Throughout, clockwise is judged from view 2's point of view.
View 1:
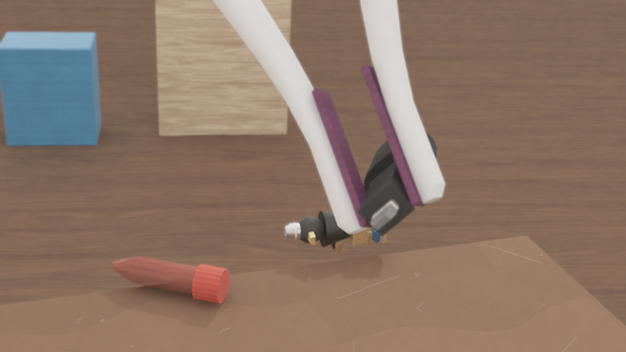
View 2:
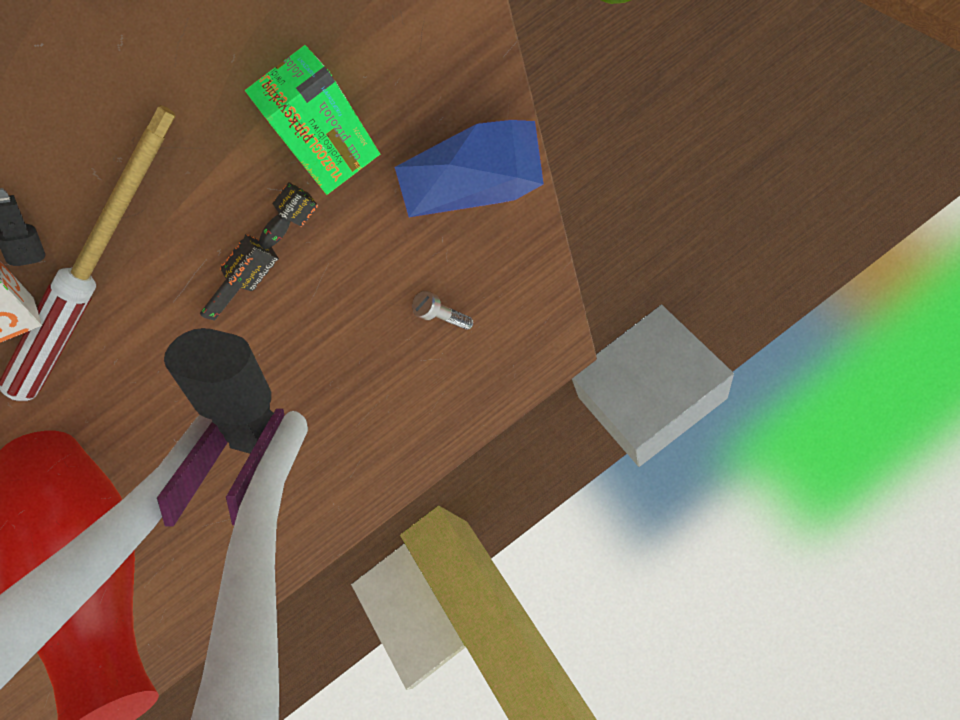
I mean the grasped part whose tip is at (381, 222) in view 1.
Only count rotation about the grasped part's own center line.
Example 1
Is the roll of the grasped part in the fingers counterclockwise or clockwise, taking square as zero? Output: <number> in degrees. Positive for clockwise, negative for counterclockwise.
17
